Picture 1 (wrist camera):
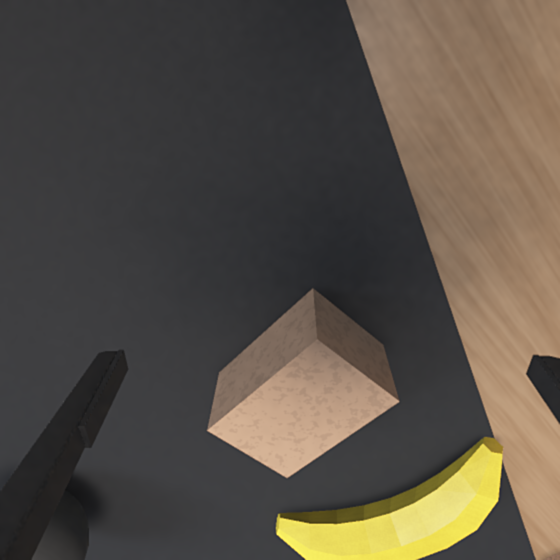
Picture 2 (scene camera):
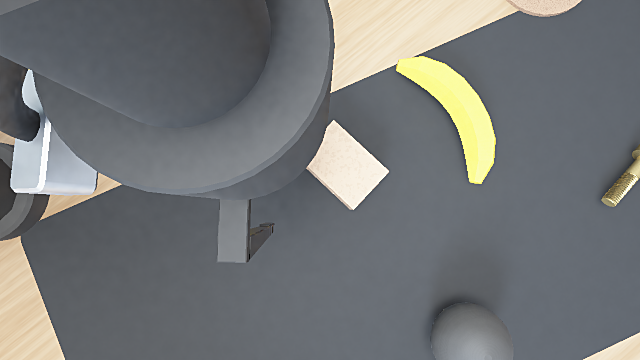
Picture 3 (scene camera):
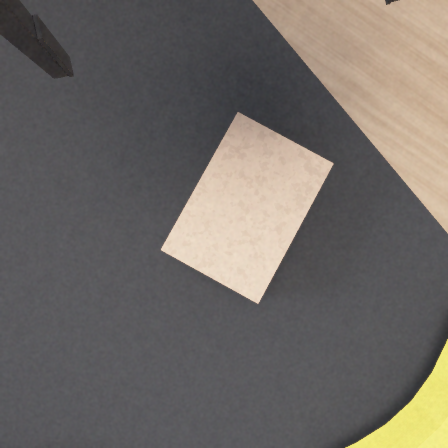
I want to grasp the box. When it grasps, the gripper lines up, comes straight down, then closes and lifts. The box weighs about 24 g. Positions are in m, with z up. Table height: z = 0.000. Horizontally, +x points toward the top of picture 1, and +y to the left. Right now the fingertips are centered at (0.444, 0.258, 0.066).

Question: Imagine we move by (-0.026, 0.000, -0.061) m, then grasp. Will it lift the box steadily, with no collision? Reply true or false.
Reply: false
